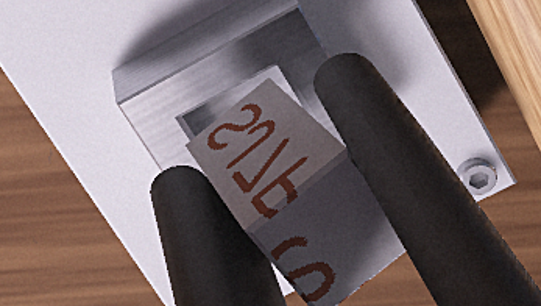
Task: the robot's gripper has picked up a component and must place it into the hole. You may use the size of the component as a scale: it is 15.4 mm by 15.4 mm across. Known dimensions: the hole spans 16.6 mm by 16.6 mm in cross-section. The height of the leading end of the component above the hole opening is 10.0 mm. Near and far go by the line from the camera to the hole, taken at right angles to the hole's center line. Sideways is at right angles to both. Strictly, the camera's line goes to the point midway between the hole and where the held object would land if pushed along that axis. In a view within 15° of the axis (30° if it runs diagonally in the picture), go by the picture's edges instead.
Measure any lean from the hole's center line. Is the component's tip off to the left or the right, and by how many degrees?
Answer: The left, 9°
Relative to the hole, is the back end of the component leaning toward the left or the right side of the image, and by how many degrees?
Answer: Toward the right side, 9 degrees
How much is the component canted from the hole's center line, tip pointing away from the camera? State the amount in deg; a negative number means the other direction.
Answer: 4
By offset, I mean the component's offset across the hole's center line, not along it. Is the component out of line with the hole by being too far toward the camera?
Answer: Yes
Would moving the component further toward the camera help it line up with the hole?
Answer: No
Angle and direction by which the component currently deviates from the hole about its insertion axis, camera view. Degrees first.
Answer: 7° counterclockwise
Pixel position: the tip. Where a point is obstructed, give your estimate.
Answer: (257, 148)
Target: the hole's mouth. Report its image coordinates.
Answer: (256, 134)
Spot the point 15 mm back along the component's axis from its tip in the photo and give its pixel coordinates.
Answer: (294, 190)
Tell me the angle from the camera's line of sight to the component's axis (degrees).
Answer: 28
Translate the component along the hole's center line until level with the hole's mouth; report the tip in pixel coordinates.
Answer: (244, 116)
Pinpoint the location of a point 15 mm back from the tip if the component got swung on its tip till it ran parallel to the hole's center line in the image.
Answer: (279, 204)
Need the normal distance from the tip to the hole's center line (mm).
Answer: 3.7
